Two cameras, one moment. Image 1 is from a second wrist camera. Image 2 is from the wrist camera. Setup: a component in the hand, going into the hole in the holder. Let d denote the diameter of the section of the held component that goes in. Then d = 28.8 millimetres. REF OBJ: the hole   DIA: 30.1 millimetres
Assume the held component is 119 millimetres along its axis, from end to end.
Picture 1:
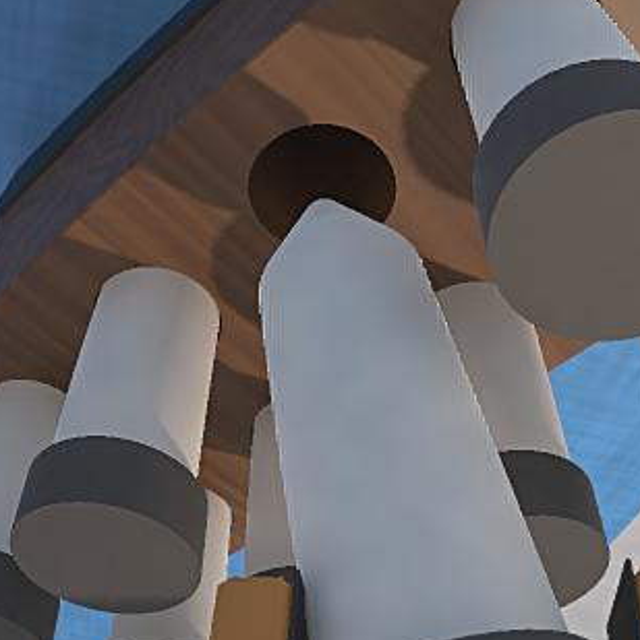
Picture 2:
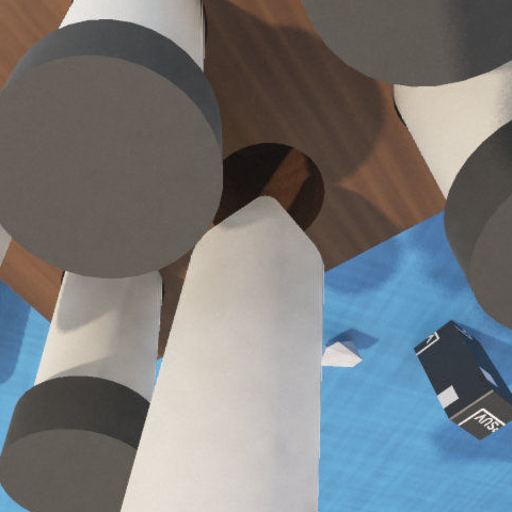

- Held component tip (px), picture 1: (323, 214)
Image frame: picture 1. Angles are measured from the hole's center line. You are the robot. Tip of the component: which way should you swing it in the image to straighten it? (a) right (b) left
a
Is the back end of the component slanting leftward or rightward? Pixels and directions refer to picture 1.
It slants rightward.
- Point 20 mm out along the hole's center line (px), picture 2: (270, 241)
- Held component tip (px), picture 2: (265, 208)
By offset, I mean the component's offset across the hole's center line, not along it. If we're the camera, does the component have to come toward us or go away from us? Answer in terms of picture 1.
toward us
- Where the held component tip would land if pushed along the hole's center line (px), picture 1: (324, 195)
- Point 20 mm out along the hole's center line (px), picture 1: (320, 246)
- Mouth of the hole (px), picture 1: (322, 190)
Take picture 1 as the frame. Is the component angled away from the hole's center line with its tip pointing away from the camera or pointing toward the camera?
Away
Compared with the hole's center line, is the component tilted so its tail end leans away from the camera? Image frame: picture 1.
No
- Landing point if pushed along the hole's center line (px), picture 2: (263, 193)
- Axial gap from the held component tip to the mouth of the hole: 7.4 mm
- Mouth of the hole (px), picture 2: (264, 197)
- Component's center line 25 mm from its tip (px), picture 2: (256, 270)
